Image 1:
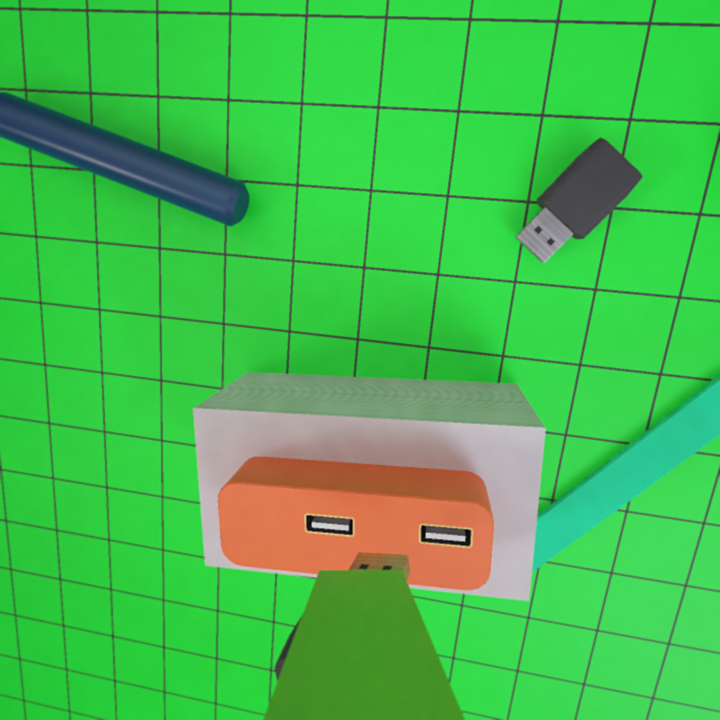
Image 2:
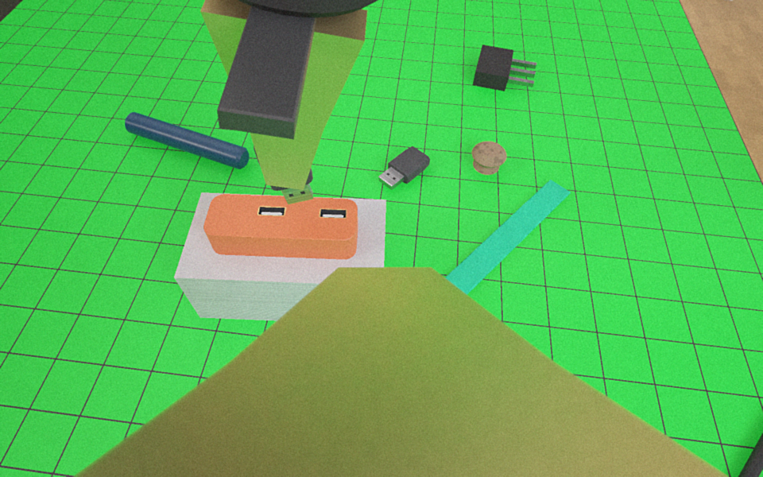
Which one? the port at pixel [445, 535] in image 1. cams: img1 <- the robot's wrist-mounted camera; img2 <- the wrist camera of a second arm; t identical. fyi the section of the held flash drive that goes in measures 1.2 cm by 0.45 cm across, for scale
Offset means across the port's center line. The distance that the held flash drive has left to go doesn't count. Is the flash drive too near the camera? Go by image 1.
No
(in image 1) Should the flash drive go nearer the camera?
Yes
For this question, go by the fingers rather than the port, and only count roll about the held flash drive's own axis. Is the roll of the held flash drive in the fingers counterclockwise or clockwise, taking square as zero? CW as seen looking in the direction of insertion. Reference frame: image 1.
Counterclockwise
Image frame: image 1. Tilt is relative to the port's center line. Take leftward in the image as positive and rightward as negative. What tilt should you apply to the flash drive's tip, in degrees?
10.7°
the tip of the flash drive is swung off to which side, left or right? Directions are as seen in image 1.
right
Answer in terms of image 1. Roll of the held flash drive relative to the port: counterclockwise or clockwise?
Counterclockwise
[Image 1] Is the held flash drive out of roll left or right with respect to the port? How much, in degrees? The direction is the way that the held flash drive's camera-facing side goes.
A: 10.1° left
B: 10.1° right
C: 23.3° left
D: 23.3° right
A
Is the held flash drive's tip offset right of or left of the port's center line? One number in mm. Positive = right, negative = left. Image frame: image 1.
-14.0
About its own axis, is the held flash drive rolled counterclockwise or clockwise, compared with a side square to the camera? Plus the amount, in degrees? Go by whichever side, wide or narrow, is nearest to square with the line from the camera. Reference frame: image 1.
31.1° counterclockwise
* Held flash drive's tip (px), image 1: [384, 561]
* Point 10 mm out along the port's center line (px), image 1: [446, 561]
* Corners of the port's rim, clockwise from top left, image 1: [420, 524], [471, 529], [470, 546], [420, 541]
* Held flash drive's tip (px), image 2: [300, 198]
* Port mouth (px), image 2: [333, 213]
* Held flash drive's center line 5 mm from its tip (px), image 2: [297, 191]
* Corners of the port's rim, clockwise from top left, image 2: [320, 209], [346, 210], [345, 217], [319, 216]
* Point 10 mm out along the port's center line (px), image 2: [331, 199]
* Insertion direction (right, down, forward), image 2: [-0.02, 0.57, 0.82]
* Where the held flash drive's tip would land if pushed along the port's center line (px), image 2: [303, 213]
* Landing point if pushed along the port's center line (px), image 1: [388, 533]
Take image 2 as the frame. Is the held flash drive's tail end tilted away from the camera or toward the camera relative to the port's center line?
Away
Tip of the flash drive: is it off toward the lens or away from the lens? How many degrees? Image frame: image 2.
Toward the lens, 3.6°
